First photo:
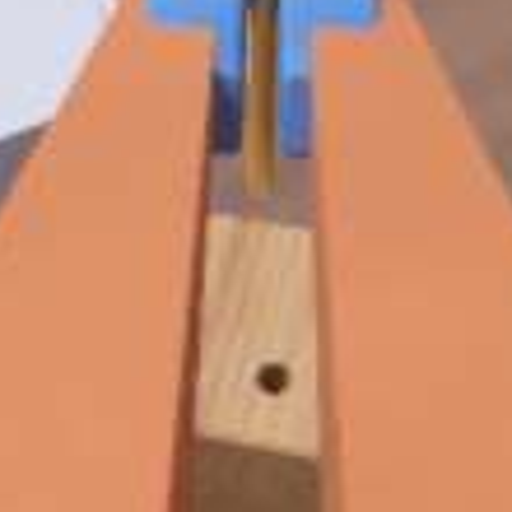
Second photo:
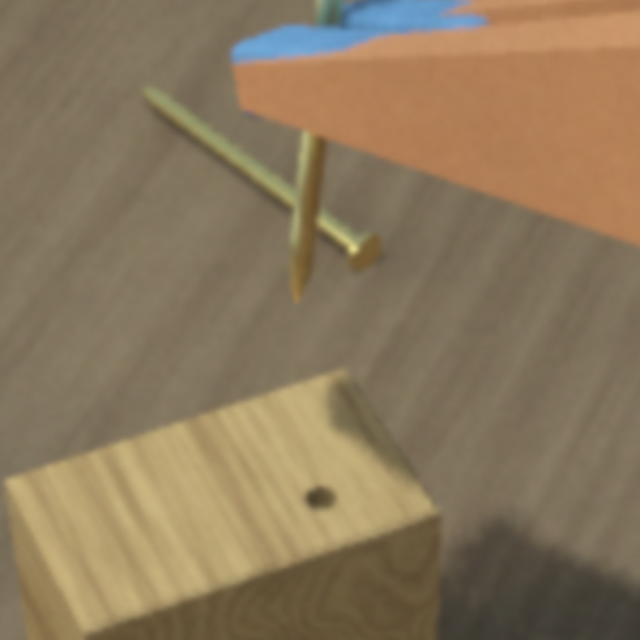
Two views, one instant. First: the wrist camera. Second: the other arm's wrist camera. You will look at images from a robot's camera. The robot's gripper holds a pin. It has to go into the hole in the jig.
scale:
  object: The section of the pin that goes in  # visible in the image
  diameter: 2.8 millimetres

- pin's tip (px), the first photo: (260, 198)
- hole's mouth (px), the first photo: (274, 378)
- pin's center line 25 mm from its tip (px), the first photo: (263, 33)
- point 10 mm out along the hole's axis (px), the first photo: (261, 331)
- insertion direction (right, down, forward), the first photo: [0.13, 0.70, 0.70]
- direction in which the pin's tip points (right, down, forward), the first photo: [-0.02, 0.71, 0.70]
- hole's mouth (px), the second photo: (320, 498)
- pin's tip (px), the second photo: (296, 300)
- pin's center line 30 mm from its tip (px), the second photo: (323, 57)
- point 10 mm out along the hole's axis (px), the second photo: (319, 435)
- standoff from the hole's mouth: 24.7 mm
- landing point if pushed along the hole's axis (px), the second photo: (300, 461)
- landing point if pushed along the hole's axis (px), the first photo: (291, 325)
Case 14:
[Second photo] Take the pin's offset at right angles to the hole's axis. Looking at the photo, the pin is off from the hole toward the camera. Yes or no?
No
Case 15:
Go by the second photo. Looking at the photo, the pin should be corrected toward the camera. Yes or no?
Yes
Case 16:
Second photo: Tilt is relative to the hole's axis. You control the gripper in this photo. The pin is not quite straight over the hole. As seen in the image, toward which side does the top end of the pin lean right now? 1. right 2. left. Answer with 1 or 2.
1
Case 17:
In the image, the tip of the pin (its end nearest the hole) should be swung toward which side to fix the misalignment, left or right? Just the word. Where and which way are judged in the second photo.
right
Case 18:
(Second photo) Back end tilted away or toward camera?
away
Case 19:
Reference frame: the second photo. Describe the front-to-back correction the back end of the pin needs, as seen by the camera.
Leaning toward the camera
